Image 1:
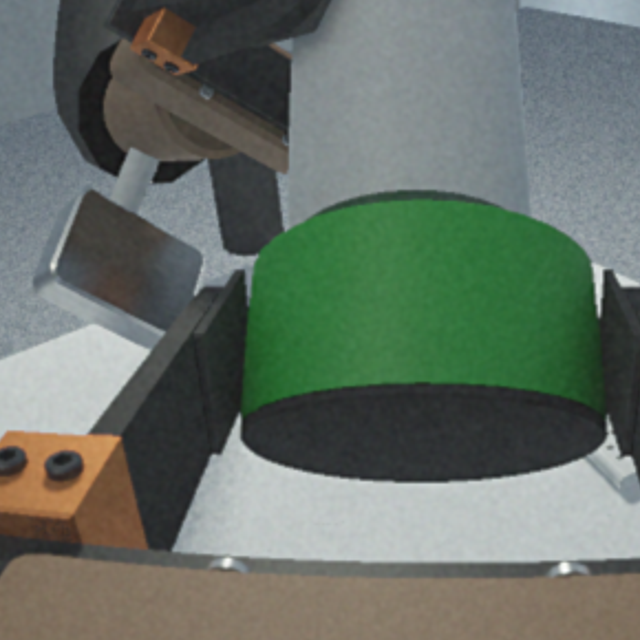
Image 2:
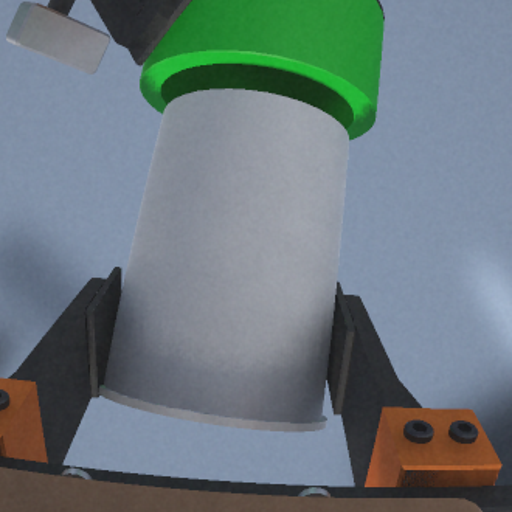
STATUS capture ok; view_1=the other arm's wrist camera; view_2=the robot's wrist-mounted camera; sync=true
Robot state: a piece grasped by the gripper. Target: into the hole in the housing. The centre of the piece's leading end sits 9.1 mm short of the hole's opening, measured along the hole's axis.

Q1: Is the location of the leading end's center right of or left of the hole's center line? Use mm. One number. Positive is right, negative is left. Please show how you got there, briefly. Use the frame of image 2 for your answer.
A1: Leading end at x=255, y=130, hole at x=256, y=107
Gap along the axis ≈ 9.1 mm
Pushed straight in, it lands at x=260, y=102
Its miss has a component of 3.0 px right
Scale that way ≈ 3.43 px/mm
Offset = 3.0 / 3.43 = 0.9 mm
=> 0.9

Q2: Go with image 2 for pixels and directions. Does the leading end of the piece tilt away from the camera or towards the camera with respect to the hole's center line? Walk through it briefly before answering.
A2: If it were straight, the piece would be seen about 71° from end-on
It's seen about 69° from end-on
Its rear end leans 71 - 69 = 2° towards the camera, so its leading end points away from the camera
=> Away

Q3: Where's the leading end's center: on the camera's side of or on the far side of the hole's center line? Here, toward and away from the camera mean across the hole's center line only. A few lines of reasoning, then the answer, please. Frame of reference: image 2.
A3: Image 2: leading end at x=255, y=130, hole at x=256, y=107
Image 1: leading end at x=410, y=255, hole at x=423, y=286
Let g be the gap along the axis, d the offset away from image 2's camera, and s the offset to the right in image 2
s ≈ 0.9 mm
In image 2 it looks 6.6 mm out along the axis: 0.93 g + 0.37 d = 6.6
In image 1 it looks -2.7 mm across the axis (right is positive): 0.69 d + 0.72 s = -2.7
Solving: g = 9.0 mm, d = -4.9 mm
=> Camera's side
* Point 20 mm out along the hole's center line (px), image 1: x=423, y=202
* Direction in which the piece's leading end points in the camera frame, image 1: [0.05, 0.90, -0.43]
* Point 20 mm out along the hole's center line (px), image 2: x=246, y=171
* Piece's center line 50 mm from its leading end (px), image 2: x=227, y=305
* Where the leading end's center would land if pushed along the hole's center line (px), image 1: x=410, y=294

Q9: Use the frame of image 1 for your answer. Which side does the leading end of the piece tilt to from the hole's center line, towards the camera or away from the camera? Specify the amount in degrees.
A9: Towards, 1°
